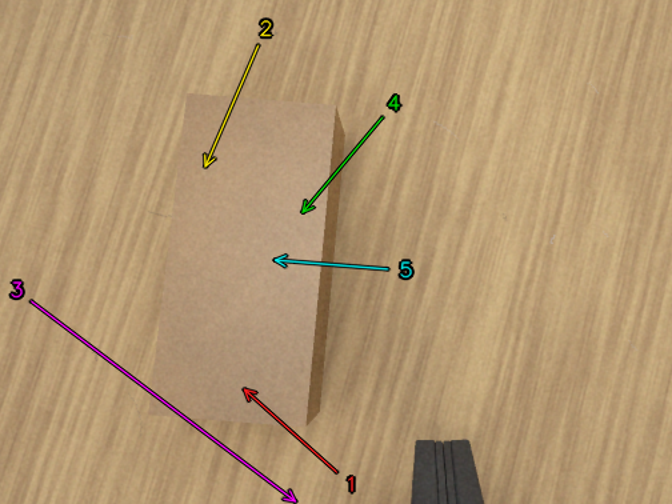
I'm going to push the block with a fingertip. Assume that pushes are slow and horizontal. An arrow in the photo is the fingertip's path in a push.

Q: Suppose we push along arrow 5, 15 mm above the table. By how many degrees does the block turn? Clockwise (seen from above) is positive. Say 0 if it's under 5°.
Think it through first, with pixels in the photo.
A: The push goes from (388, 269) to (275, 260).
In the photo, it goes mostly left.
The center of mass is at (256, 260).
The push's line passes through the center of mass.
Pushing left, through the center of mass, slides it with almost no turn.
Answer: 0
